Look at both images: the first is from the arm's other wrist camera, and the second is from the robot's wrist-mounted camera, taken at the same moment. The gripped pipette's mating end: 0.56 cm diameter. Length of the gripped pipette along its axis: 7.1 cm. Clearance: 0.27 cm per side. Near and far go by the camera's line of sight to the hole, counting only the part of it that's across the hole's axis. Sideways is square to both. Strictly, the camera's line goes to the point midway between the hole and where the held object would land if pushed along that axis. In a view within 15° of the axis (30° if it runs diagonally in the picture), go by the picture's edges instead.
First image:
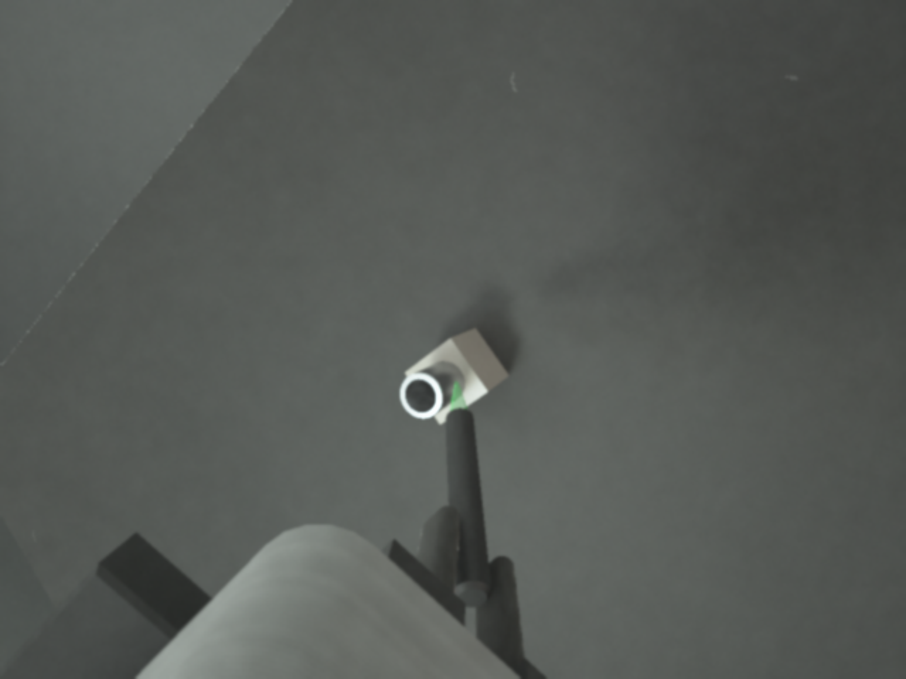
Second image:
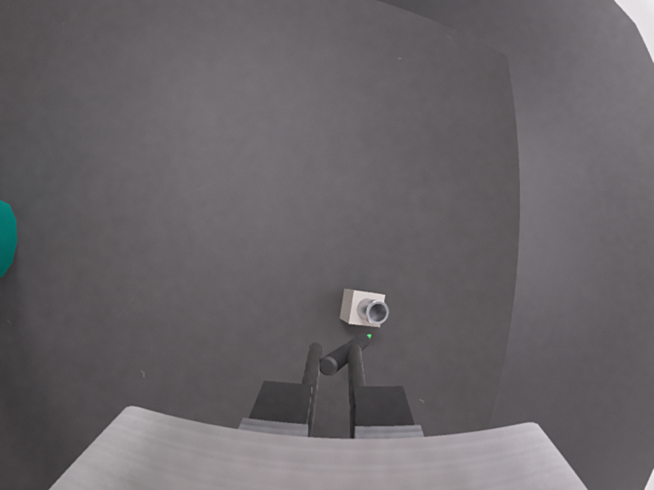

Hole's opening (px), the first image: (420, 396)
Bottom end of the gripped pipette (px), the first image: (457, 383)
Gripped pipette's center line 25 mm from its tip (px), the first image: (461, 439)
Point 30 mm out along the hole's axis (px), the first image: (372, 423)
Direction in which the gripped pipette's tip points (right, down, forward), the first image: [-0.04, -0.52, 0.85]
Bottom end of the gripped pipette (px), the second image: (370, 335)
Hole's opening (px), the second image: (377, 312)
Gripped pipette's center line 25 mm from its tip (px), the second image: (358, 343)
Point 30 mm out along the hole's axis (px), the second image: (398, 319)
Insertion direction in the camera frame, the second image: [-0.19, 0.09, 0.98]
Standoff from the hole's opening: 2.0 mm
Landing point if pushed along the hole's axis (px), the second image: (369, 334)
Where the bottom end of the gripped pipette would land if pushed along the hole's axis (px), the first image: (459, 381)
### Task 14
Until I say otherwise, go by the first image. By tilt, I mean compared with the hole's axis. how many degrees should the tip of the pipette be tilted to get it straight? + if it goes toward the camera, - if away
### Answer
+7°
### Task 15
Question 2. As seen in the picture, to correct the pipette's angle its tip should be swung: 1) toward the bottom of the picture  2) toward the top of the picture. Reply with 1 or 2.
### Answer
1
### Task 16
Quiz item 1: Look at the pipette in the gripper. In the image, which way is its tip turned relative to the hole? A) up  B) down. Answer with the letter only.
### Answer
A
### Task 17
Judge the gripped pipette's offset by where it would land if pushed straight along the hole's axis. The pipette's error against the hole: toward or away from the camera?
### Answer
Toward
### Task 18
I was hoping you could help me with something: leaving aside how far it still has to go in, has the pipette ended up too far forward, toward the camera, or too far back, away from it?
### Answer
forward
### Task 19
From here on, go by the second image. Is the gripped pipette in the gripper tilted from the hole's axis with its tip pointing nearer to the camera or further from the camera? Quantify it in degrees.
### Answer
30° further
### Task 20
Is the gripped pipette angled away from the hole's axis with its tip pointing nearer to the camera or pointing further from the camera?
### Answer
Further
